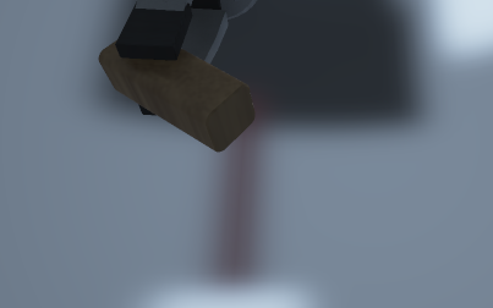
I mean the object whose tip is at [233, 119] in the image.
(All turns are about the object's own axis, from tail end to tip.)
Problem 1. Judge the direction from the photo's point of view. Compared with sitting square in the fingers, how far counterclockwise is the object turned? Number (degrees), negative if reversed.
5.2

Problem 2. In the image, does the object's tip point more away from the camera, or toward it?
toward

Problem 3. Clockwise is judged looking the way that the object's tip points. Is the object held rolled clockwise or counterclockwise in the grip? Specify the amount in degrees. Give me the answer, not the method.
5.2° clockwise
